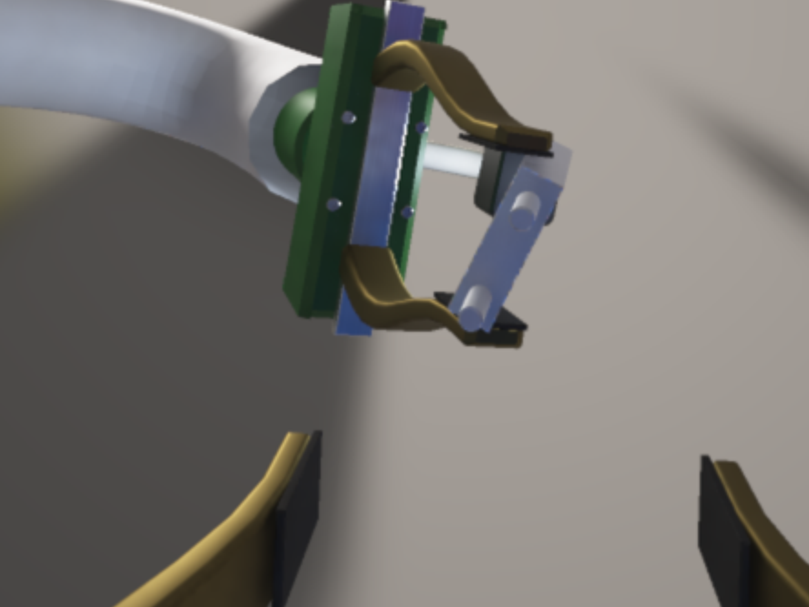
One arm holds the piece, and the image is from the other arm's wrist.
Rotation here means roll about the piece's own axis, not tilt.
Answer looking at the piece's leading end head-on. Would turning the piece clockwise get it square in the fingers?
no
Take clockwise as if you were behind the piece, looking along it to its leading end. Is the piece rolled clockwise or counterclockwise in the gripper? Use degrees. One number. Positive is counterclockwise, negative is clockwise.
19
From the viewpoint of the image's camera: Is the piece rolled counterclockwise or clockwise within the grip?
clockwise
